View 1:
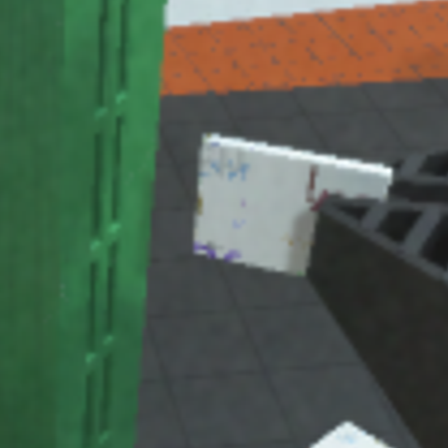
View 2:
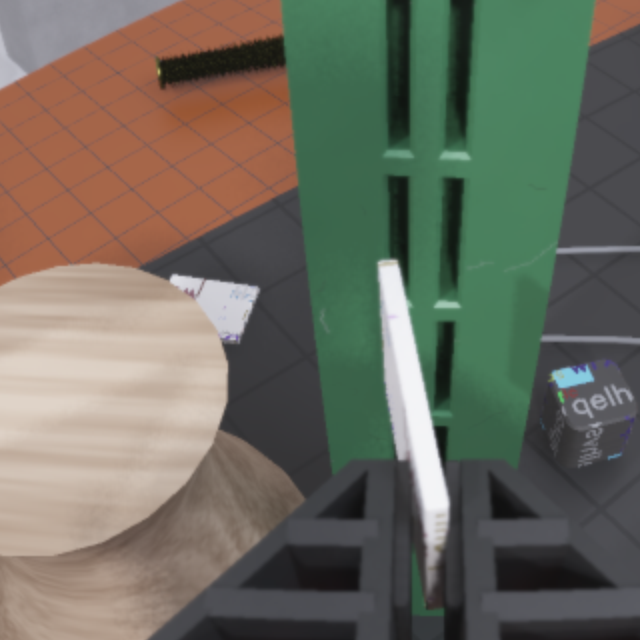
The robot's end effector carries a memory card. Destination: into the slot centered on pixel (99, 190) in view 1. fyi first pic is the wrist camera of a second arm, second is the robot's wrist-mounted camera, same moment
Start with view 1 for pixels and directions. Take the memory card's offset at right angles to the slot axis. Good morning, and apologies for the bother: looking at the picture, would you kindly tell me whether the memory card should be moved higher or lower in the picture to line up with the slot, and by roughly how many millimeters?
Lower, by 5 mm
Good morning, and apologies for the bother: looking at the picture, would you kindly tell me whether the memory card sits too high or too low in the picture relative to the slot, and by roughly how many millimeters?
Too high, by 5 mm
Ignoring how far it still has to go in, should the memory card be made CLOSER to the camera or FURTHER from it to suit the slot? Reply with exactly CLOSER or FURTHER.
FURTHER
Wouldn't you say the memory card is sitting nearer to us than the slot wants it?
Yes
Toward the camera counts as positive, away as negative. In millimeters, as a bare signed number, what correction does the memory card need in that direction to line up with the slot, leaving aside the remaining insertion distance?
-4
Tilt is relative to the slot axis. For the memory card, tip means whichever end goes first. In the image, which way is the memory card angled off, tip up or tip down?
Tip down
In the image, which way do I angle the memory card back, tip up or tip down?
Tip up
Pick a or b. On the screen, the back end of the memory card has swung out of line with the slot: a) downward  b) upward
b
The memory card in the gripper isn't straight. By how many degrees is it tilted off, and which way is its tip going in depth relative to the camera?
9°, tip toward the camera
